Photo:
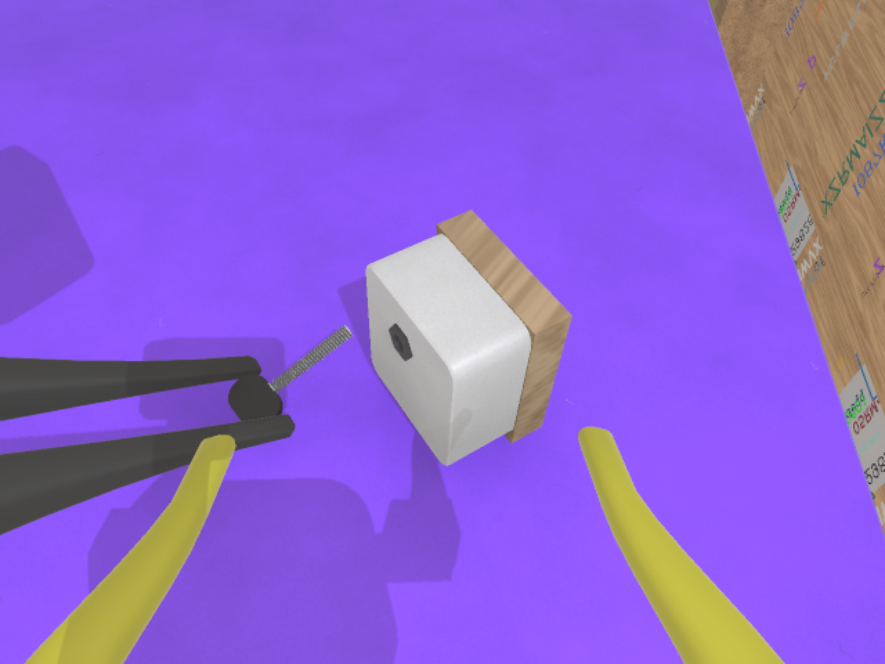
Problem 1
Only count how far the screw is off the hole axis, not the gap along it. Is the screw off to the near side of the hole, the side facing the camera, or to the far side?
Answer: far
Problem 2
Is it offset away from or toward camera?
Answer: Away
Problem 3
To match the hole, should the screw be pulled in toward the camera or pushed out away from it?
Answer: Pulled in
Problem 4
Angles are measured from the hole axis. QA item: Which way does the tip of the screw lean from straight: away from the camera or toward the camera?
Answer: The tip leans 7° toward the camera.
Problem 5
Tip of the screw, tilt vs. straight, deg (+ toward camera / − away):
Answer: 7°
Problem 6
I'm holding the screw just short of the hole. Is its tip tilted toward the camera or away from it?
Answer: Toward the camera.
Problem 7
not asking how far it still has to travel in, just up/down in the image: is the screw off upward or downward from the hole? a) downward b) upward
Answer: b
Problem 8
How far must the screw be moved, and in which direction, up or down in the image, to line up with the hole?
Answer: 9.9 mm down
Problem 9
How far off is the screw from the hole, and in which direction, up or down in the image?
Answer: 9.9 mm up
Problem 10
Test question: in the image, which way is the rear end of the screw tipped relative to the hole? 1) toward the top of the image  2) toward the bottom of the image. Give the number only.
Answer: 2
